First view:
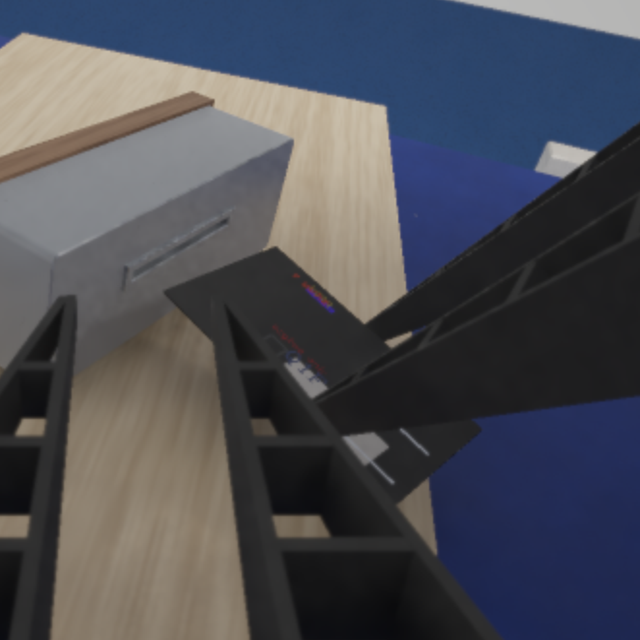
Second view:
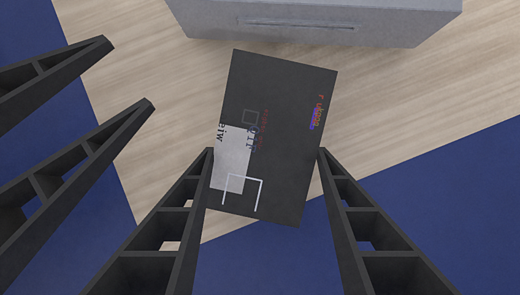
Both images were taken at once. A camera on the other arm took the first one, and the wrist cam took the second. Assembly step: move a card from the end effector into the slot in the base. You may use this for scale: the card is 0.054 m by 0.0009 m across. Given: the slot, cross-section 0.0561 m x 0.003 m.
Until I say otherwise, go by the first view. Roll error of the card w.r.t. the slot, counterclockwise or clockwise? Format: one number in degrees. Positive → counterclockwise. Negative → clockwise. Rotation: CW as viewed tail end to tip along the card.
0.0

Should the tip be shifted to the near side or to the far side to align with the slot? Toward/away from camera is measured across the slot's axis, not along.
far side

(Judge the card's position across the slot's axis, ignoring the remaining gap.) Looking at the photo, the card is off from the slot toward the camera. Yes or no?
Yes

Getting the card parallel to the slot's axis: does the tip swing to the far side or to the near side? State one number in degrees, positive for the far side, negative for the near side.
-1.2

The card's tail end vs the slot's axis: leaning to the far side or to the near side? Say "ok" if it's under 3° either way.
ok

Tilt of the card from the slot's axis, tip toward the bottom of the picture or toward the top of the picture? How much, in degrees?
15.5° up

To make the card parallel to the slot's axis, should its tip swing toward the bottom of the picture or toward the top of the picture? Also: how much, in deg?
15.5° down

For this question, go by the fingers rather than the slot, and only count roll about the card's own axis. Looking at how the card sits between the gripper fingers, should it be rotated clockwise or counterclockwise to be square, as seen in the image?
Clockwise

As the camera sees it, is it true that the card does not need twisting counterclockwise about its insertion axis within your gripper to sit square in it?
Yes
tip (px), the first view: (222, 267)
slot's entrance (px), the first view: (184, 246)
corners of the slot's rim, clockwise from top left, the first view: (134, 272), (229, 217), (227, 224), (132, 280)
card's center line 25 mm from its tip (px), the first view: (278, 319)
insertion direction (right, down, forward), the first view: [-0.78, -0.43, 0.46]
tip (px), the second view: (285, 59)
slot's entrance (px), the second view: (298, 26)
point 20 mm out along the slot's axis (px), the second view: (296, 64)
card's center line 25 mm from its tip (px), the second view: (275, 108)
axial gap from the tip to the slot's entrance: 1.86 cm
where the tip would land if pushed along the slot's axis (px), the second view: (287, 23)
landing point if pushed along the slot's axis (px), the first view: (175, 243)

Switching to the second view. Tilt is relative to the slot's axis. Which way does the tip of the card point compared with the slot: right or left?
Right

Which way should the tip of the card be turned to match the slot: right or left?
Left
